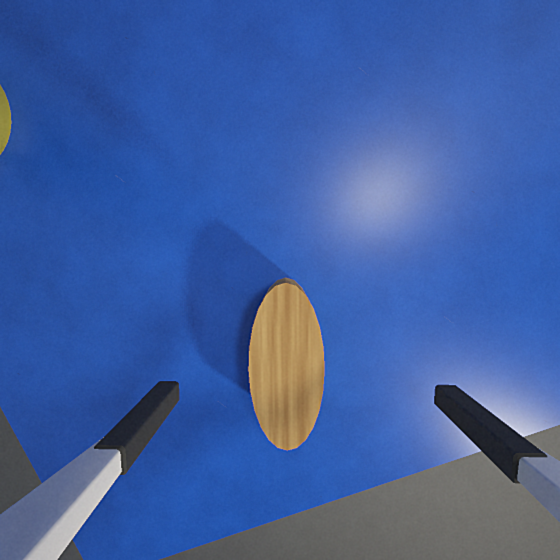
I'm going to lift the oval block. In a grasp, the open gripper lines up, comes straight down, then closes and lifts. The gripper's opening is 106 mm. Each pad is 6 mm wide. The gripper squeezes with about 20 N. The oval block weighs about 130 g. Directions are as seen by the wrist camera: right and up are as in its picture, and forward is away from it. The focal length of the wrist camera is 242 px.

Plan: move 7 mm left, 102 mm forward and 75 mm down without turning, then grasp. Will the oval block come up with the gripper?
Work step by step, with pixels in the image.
Open fingertips: (221, 424) and (347, 426)
Their height above the table: 17 mm
Way in: clear.
The fingers overlap it by 23 mm from their tips.
They only catch its edge, so the first finger pushes it aside.
Answer: No

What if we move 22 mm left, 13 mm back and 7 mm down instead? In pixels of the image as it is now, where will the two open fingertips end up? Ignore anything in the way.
(104, 426) and (395, 431)

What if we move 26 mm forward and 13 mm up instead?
(200, 343) and (402, 345)

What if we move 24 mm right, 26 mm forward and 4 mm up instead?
(245, 361) and (448, 363)

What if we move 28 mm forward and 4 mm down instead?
(201, 373) and (399, 376)

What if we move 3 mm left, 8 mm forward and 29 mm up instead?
(180, 319) and (415, 321)

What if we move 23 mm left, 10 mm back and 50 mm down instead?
(110, 532) and (389, 539)

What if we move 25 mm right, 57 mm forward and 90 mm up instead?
(253, 214) and (416, 214)

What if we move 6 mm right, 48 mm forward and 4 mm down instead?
(222, 361) and (394, 363)
